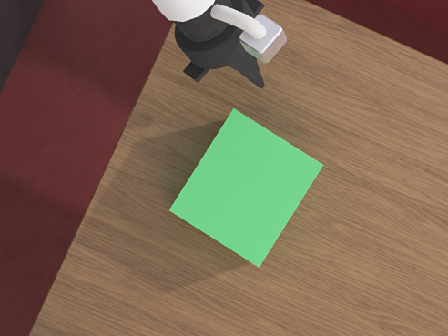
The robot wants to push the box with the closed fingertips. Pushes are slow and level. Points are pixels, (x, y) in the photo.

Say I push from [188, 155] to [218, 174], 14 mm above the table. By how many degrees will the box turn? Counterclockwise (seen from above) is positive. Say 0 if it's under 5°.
0
